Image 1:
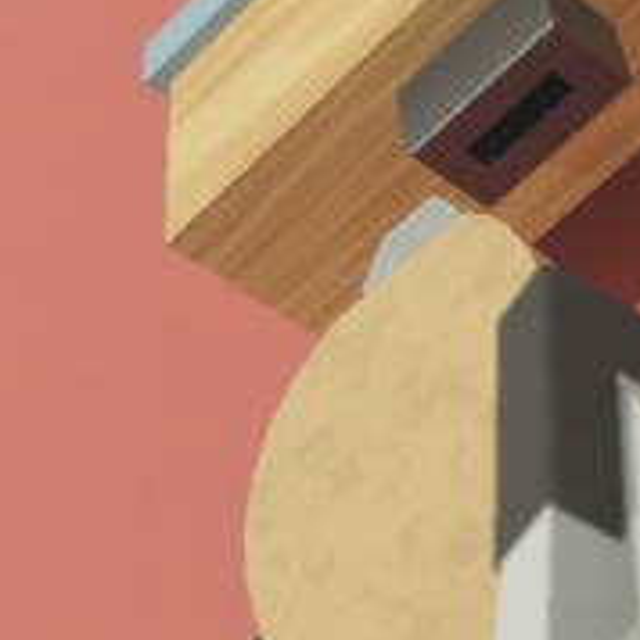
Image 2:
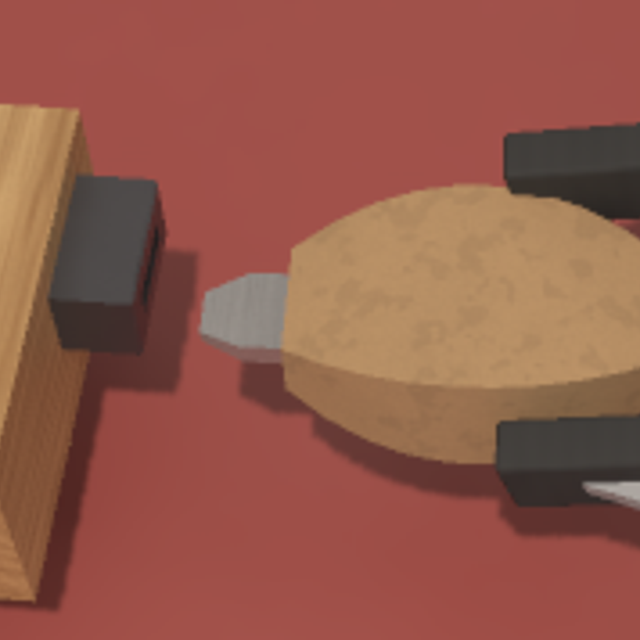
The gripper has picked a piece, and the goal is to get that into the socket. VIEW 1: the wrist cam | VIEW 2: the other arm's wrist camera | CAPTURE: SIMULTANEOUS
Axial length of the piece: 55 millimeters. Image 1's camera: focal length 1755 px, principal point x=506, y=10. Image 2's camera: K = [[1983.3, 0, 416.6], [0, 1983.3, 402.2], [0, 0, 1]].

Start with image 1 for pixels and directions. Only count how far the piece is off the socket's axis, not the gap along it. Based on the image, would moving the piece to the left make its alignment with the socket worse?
Yes
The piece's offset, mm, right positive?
-11.3 mm
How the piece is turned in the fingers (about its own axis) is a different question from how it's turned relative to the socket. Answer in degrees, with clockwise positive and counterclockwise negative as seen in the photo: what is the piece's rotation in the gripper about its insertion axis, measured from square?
+14.8°
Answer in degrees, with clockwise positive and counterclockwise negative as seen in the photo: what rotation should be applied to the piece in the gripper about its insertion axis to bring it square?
-14.8°
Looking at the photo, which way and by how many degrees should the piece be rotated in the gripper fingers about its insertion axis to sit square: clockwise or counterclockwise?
counterclockwise, 14.8°
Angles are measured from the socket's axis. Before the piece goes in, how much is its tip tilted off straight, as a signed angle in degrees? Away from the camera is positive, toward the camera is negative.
+2.3°
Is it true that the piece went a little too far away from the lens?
Yes
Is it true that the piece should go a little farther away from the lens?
No
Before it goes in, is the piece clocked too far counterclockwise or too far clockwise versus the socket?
clockwise
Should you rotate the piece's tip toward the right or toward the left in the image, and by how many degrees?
Toward the right, 1.6°
